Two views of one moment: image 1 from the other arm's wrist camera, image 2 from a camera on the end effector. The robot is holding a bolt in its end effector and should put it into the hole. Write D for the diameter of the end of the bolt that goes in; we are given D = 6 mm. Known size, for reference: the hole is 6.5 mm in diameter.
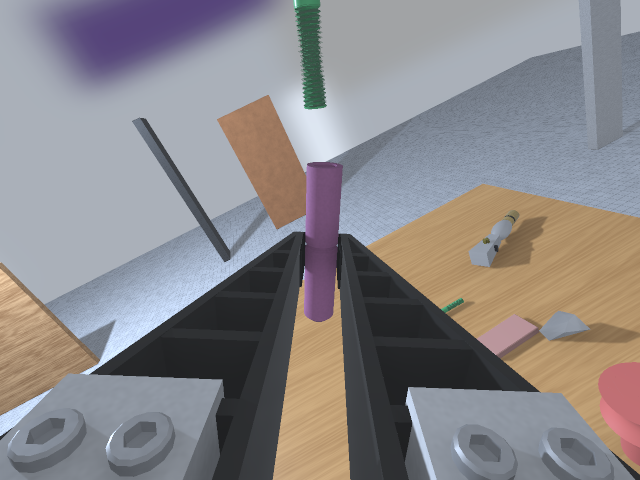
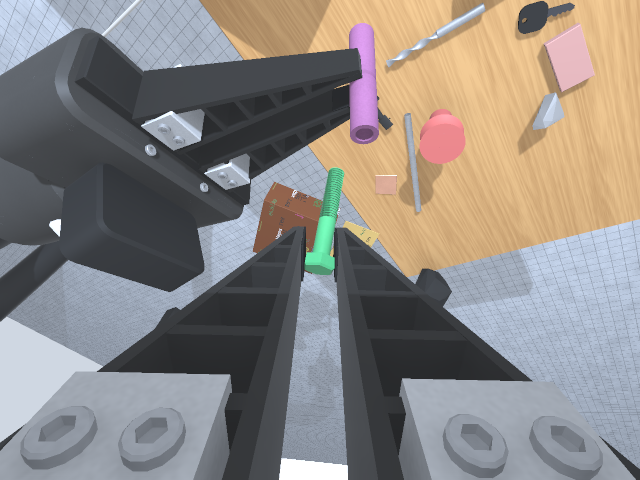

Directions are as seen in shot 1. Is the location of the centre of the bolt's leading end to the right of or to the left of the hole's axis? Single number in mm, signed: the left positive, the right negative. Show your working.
Leading end at [315, 107], hole at [324, 165]
Gap along the axis ≈ 16.0 mm
Pushed straight in, it lands at [313, 171]
Its miss has a component of 11.0 px to the left
Scale that way ≈ 3.49 px/mm
Offset = 11.0 / 3.49 = 3.2 mm
Final answer: 3.2

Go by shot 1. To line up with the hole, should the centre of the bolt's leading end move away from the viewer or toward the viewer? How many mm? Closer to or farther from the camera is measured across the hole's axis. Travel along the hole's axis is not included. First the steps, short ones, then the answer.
Shot 1: leading end at [315, 107], hole at [324, 165]
Shot 2: leading end at [336, 172], hole at [364, 134]
Let g be the gap along the axis, d the offset away from shot 1's camera, and s the offset to the right in shot 1
s ≈ -3.1 mm
In shot 1 it looks 13.9 mm out along the axis: 0.98 g + 0.18 d = 13.9
In shot 2 it looks -10.5 mm across the axis (right is positive): 0.96 d + 0.27 s = -10.5
Solving: g = 16.0 mm, d = -10.1 mm
Final answer: away, 10.1 mm

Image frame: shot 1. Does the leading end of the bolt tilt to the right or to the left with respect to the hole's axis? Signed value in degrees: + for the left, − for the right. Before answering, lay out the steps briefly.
Leading end at [315, 107]
20 mm back along its center line: [307, 9]
If it were straight, that would be at [318, 10]
The difference has a component of 10.4 px to the left
At about 4.5 px/mm, that's 10.4 / 4.5 = 2.3 mm
Its tail end leans asin(2.3 / 20) = 7° that way, so its leading end points to the right
Final answer: -7

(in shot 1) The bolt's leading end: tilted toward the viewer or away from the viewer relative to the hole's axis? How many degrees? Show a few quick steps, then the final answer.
Leading end at [315, 107]
20 mm back along its center line: [307, 9]
If it were straight, that would be at [318, 10]
The difference has a component of 2.5 px toward the viewer
At about 1.13 px/mm, that's 2.5 / 1.13 = 2.2 mm
Its tail end leans asin(2.2 / 20) = 6° that way, so its leading end points away from the viewer
Final answer: away, 6°

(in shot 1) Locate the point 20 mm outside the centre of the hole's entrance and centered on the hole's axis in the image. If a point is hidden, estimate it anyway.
[327, 91]

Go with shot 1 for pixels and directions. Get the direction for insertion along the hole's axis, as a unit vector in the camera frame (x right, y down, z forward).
[-0.04, 0.91, 0.42]

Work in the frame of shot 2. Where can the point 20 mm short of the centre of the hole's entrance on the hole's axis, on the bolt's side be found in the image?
[365, 180]

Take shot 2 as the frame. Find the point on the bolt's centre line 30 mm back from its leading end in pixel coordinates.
[322, 246]

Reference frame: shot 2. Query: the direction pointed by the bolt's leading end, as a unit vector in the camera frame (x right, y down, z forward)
[0.17, -0.90, 0.40]

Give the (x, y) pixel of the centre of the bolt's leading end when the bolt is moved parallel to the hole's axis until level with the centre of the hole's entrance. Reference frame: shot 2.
[336, 136]
